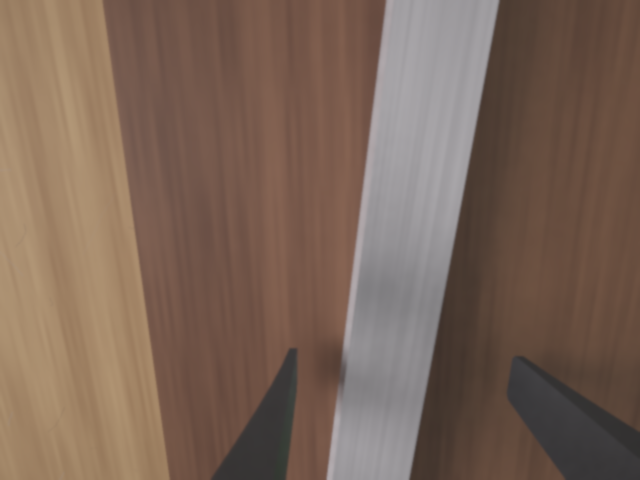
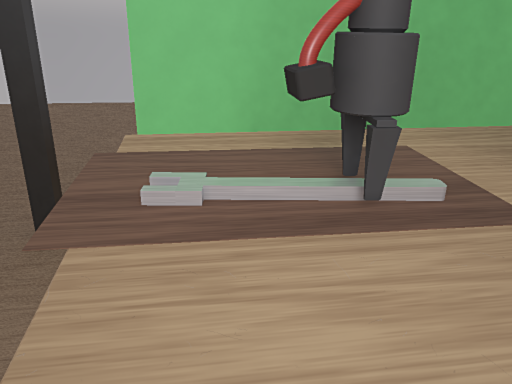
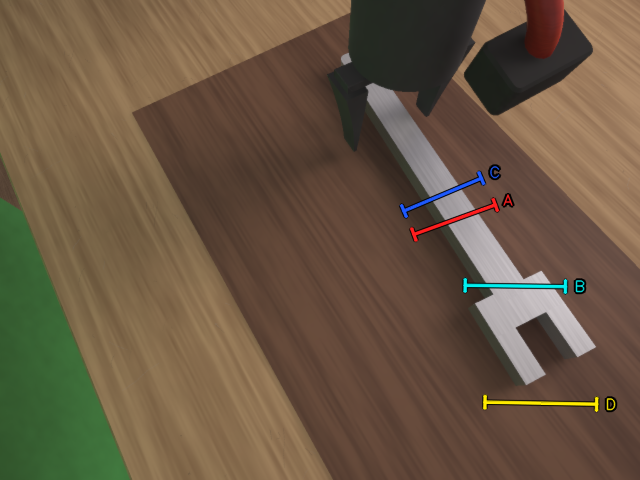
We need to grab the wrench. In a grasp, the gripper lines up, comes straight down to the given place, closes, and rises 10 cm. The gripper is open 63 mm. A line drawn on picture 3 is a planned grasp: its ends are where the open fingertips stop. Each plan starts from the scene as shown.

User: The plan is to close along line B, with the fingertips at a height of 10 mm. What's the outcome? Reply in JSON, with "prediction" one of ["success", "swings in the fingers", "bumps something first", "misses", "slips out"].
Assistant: {"prediction": "slips out"}

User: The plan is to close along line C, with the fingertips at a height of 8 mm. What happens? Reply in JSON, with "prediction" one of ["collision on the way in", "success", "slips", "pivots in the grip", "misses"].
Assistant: {"prediction": "success"}

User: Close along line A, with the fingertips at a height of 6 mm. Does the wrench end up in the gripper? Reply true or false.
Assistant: true
